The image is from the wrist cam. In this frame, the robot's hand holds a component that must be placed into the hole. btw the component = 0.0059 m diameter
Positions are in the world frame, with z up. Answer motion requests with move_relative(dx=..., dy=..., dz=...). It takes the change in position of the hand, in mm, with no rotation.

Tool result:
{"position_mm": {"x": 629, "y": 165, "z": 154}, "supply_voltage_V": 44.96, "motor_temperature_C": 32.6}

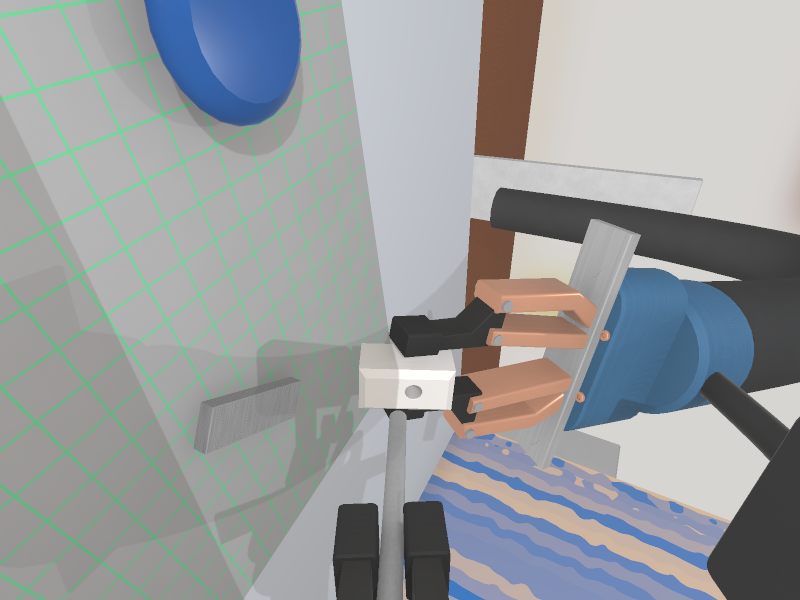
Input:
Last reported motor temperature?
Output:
32.6 C
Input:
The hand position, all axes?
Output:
{"x": 629, "y": 165, "z": 154}
